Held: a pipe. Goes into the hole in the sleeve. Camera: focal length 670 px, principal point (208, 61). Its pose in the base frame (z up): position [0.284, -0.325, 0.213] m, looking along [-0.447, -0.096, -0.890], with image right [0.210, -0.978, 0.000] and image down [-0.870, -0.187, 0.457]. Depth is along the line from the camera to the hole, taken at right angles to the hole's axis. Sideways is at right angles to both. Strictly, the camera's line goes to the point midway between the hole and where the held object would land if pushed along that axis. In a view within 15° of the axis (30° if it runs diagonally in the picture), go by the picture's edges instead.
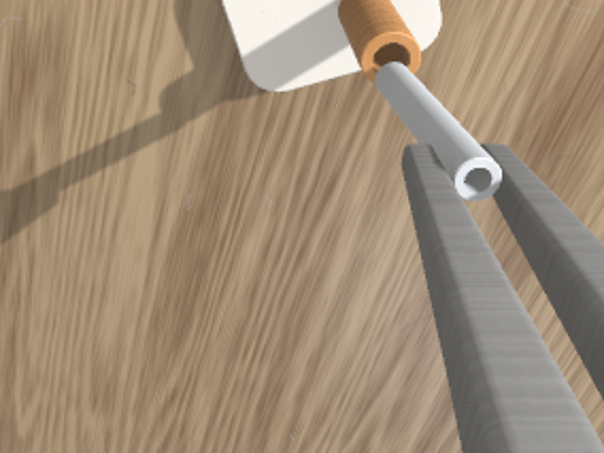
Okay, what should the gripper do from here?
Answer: Tilt the pipe's tail end 6° left and 7° away from the camera, pivoting on its leading end. Shift the pipe 1.7 mm right and 3.7 mm toward the camera. Then push it straight in.
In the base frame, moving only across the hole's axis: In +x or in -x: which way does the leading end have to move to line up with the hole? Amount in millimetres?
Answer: +x, 3.8 mm
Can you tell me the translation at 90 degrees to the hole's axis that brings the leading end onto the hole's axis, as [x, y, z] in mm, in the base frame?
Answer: [3.8, 1.3, 0.0]
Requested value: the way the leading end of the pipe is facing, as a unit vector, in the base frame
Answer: [-0.15, -0.01, -0.99]
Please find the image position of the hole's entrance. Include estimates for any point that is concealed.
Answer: (391, 60)
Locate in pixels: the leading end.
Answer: (392, 78)
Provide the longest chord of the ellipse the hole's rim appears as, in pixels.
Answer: 37 px
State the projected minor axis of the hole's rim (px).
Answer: 31 px
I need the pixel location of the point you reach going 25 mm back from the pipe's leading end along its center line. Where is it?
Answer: (426, 118)
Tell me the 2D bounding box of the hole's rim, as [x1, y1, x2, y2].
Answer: [373, 44, 409, 76]
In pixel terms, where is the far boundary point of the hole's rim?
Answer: (398, 73)
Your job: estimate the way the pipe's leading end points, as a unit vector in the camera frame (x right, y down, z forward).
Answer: [-0.03, -0.32, 0.95]
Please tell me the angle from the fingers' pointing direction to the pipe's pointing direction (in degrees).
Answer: 9°
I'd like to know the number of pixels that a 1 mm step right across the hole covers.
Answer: 4.1
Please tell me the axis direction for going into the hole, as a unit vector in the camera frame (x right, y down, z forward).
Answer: [0.00, -0.46, 0.89]
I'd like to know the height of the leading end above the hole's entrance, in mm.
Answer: 2.1 mm
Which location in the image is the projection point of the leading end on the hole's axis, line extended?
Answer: (393, 64)
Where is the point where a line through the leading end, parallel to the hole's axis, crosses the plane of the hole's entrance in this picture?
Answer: (390, 74)
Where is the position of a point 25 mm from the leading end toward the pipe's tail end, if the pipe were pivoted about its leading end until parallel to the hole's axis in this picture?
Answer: (421, 134)
